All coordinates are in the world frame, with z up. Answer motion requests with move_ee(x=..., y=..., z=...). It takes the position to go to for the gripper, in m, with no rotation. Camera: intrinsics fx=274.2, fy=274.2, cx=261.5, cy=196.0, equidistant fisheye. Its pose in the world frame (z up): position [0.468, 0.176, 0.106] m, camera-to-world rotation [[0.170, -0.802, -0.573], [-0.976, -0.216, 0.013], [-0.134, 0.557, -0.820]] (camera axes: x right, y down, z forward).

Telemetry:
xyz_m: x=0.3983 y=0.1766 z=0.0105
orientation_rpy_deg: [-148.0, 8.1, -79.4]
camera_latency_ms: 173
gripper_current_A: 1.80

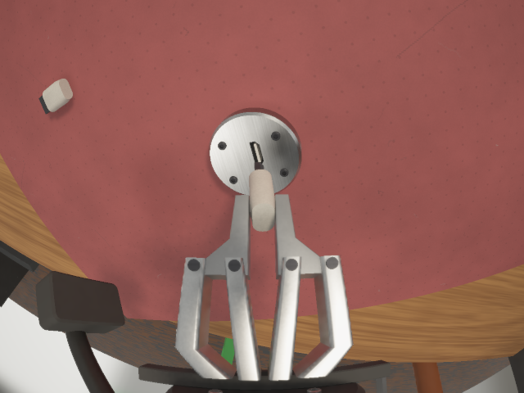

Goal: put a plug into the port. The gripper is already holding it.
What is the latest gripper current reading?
1.80 A
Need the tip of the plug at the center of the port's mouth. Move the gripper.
move_ee(x=0.3998, y=0.1807, z=-0.0077)
